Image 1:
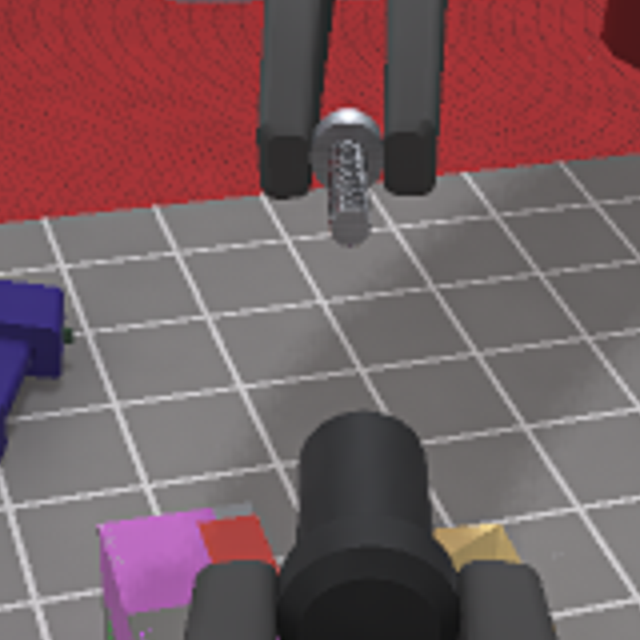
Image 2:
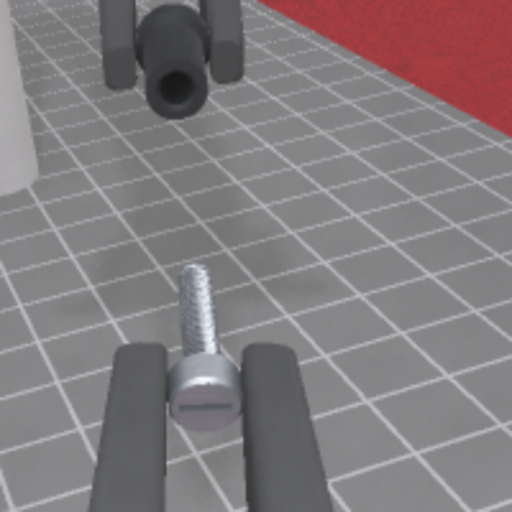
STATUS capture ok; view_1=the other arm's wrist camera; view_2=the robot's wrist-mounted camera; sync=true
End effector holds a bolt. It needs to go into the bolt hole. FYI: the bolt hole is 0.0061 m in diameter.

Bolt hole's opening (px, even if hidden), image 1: (362, 466)
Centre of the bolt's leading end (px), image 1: (350, 228)
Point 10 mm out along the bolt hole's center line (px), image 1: (360, 408)
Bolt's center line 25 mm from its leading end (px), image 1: (347, 149)
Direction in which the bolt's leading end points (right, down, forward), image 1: [0.00, 0.63, -0.78]
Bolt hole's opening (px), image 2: (176, 90)
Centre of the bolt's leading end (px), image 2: (194, 277)
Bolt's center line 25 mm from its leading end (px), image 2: (205, 398)
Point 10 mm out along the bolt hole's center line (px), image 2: (179, 116)
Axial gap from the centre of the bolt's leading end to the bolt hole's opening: 55 mm
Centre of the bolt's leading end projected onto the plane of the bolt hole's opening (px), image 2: (178, 102)
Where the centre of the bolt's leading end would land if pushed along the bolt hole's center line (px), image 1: (359, 488)
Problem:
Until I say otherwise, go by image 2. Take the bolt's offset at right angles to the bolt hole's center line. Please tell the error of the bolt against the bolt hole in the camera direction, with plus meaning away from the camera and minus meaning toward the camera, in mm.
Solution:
+2 mm
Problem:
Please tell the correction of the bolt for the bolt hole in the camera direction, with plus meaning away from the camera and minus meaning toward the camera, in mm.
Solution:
-2 mm
